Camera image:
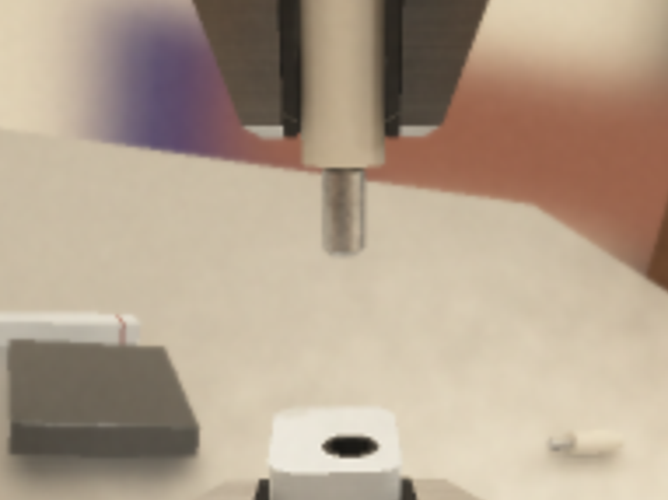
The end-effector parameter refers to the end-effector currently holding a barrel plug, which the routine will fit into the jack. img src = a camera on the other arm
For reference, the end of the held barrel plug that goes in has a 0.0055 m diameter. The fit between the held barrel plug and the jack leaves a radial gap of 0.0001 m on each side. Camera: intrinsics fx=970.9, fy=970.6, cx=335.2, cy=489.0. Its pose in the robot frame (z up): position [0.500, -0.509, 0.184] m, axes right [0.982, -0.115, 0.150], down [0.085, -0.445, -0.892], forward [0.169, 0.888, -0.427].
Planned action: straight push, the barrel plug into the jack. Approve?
Not yet. Swing the barrel plug's rear end 2° toward the viewer, pivoting on its tip. Move the barrel plug 1 mm to the right and 3 mm toward the viewer. Then slide it straight in.
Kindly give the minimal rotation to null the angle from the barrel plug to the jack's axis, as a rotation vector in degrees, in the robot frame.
[2, 0, 0]
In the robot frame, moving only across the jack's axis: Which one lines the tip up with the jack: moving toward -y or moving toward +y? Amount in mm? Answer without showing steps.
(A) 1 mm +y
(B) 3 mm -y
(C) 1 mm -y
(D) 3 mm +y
B
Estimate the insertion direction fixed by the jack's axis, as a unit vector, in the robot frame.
[0.16, 0.00, -0.99]
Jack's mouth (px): (350, 446)
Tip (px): (343, 254)
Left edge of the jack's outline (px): (329, 446)
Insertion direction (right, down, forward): [0.01, 0.89, 0.45]
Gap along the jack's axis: 25 mm
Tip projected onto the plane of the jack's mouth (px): (344, 437)
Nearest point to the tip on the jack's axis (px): (350, 259)
